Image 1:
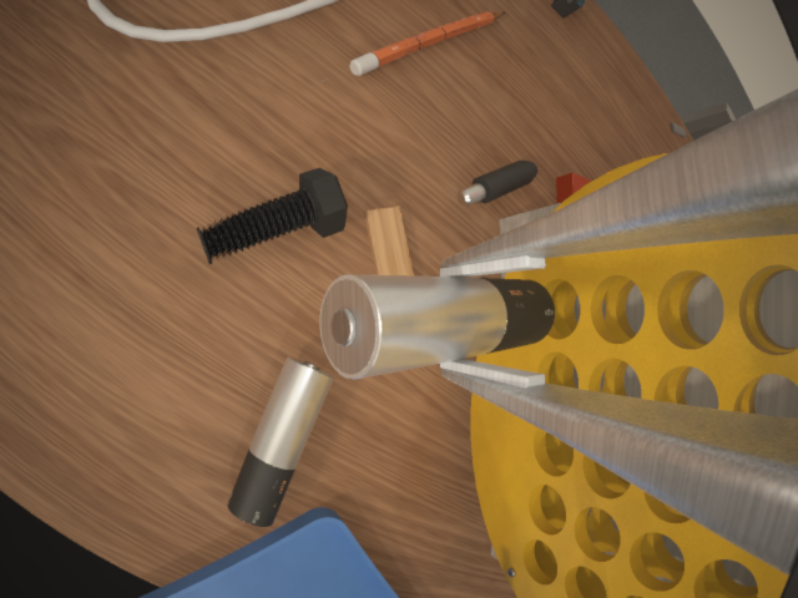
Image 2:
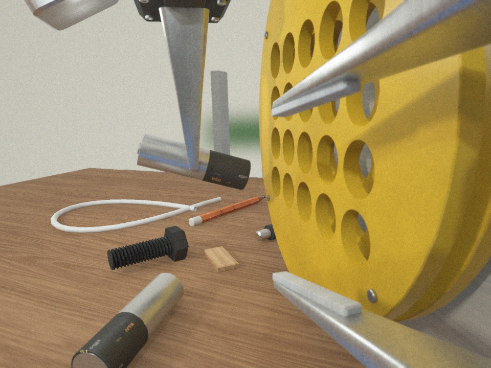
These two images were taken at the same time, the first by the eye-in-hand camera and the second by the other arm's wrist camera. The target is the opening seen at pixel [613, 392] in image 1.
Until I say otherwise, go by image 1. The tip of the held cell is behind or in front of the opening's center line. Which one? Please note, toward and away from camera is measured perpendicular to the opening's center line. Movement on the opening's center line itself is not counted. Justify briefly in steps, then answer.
Image 1: tip at (526, 312), opening at (613, 392)
Image 2: tip at (245, 175), opening at (288, 147)
Let g be the gap along the axis, d the offset away from image 1's camera, and s the offset downward in image 1
s ≈ -29.2 mm
In image 1 it looks 21.3 mm out along the axis: 0.6 g + 0.79 d + 0.14 s = 21.3
In image 2 it looks 29.5 mm out along the axis: 0.95 g - 0.02 d - 0.32 s = 29.5
Solving: g = 21.5 mm, d = 15.8 mm
Answer: behind
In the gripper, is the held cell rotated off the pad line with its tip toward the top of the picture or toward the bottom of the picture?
up
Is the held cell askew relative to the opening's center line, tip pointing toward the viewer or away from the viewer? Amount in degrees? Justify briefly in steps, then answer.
If it were straight, the held cell would be seen about 48° from end-on
It's seen about 30° from end-on
Its back end leans 48 - 30 = 18° toward the viewer, so its tip points away from the viewer
Answer: 18° away
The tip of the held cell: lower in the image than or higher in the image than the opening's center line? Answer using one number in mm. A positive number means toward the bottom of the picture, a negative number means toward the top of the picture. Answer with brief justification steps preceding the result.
Tip at (526, 312), opening at (613, 392)
Gap along the axis ≈ 21.6 mm
Pushed straight in, it lands at (570, 311)
Its miss has a component of 85.9 px toward the top of the picture
Scale that way ≈ 2.94 px/mm
Offset = 85.9 / 2.94 = 29.2 mm
Answer: -29.2
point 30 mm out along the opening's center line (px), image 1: (551, 407)
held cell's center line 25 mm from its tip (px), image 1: (481, 316)
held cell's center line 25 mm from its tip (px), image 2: (210, 166)
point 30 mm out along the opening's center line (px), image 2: (239, 150)
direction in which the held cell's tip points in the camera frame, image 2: [0.93, 0.23, 0.27]
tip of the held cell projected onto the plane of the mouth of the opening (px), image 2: (276, 173)
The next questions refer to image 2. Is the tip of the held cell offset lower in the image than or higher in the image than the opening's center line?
lower
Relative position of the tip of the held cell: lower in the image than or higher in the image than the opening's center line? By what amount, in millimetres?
16.0 mm lower
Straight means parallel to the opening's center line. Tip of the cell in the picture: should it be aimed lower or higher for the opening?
higher
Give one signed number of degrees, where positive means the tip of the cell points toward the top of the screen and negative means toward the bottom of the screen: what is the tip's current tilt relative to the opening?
-17
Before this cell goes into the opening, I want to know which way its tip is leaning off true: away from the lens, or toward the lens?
Away from the lens
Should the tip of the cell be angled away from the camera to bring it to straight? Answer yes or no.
no
